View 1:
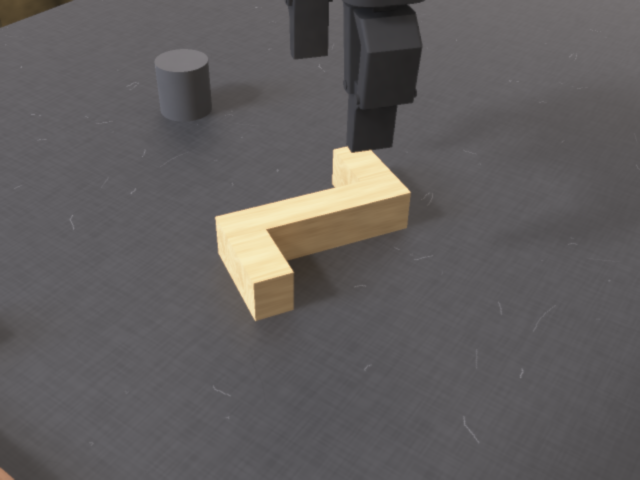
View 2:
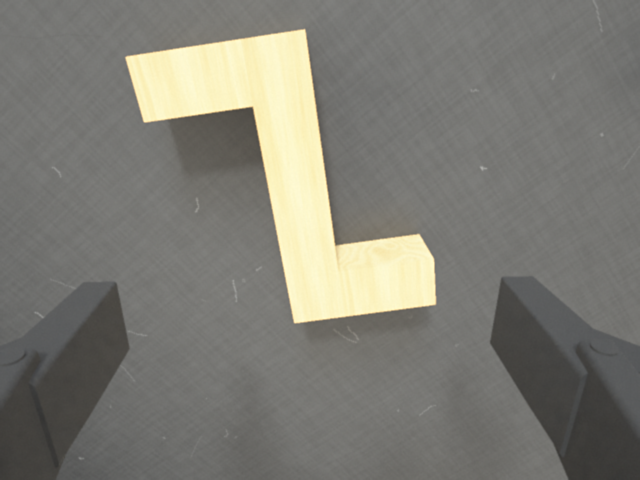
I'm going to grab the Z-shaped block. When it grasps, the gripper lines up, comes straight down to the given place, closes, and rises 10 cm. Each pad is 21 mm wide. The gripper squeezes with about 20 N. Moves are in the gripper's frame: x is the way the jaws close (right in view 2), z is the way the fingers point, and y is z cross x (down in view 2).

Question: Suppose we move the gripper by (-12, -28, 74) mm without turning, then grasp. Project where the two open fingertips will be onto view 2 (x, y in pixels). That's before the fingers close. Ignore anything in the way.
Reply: (152, 149) and (404, 147)

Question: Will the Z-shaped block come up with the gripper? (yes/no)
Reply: yes
